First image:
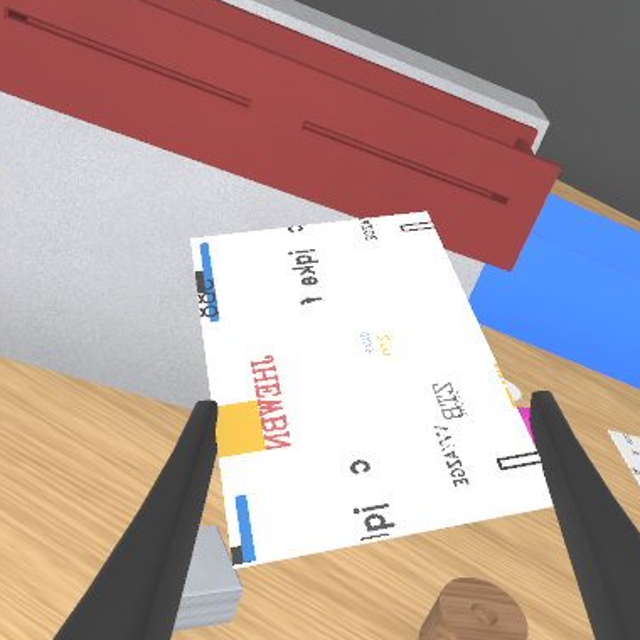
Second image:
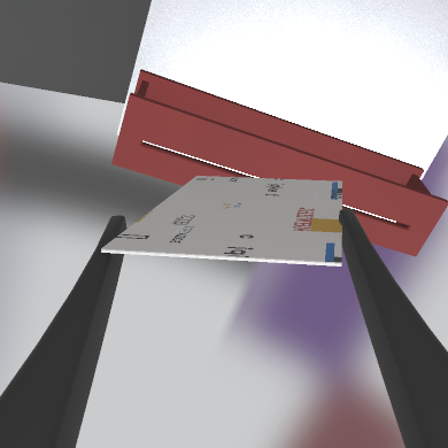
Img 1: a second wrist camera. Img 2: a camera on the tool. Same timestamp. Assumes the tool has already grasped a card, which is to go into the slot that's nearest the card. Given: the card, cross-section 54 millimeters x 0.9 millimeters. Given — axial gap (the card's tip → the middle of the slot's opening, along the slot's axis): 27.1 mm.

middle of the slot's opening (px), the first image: (409, 166)
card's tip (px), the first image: (312, 225)
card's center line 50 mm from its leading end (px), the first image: (357, 378)
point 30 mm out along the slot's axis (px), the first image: (414, 207)
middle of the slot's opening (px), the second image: (207, 163)
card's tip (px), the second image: (268, 179)
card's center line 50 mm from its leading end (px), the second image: (245, 214)
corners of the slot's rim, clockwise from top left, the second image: (144, 141), (267, 181), (266, 184), (143, 145)
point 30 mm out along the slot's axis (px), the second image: (205, 197)
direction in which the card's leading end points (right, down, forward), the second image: [0.14, -0.30, 0.94]
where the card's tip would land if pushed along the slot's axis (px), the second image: (263, 150)
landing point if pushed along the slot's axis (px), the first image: (318, 186)
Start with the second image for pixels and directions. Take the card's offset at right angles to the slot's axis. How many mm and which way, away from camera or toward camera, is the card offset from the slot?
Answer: 3.9 mm toward the camera.
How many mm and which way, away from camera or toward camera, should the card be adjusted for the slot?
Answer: 3.9 mm away from the camera.
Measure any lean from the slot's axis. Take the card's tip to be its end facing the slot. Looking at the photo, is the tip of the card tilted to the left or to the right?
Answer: To the right.
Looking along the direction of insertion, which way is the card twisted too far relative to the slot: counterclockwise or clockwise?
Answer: counterclockwise
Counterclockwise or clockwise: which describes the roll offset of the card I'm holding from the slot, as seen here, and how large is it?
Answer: Counterclockwise, 21°.
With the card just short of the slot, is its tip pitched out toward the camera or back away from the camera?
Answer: Back away from the camera
